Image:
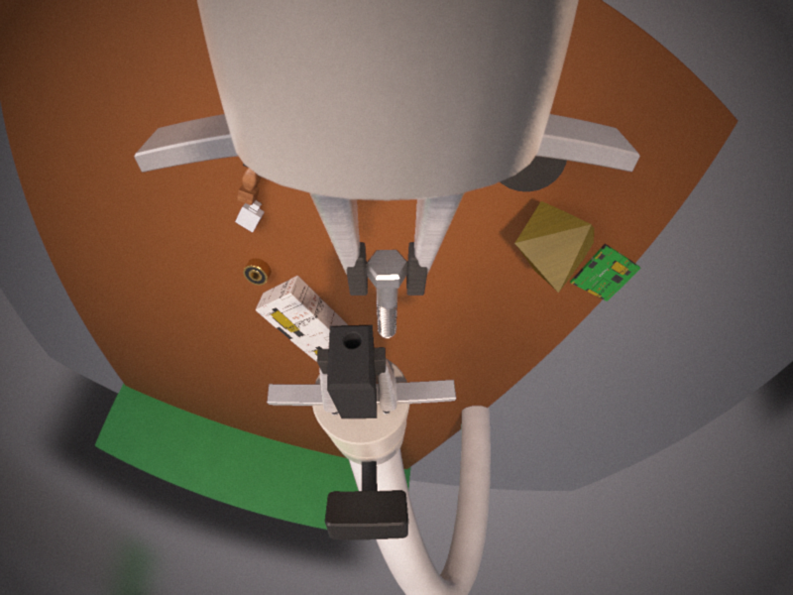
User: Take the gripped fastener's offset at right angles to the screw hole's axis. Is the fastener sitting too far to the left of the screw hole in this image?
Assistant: No
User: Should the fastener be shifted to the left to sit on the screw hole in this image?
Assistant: Yes
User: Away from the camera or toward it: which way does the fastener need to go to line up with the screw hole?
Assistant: away
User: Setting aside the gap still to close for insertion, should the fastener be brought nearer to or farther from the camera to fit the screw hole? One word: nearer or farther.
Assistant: farther
